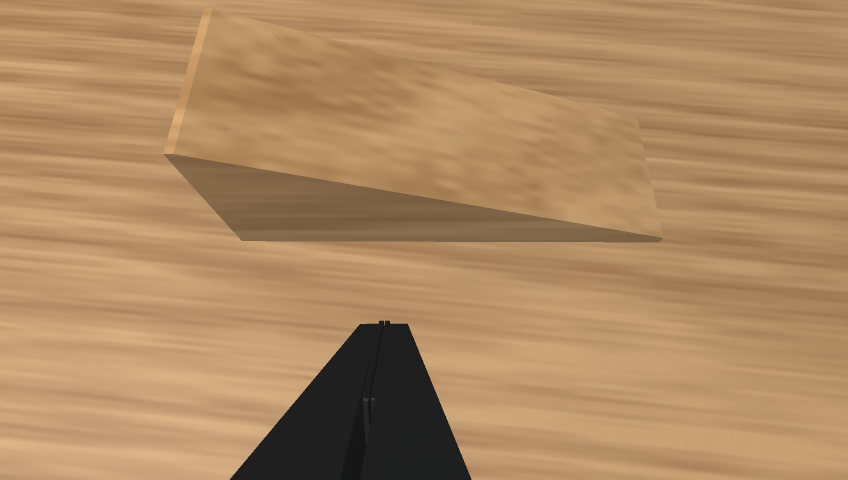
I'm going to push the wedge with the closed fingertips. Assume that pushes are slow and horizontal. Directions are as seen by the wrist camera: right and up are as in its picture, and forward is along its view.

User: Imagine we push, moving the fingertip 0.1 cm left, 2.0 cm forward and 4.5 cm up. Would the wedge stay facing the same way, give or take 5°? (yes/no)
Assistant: yes

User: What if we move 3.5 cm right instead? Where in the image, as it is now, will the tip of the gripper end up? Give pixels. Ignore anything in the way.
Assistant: (543, 354)

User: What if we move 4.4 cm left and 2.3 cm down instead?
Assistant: (191, 455)
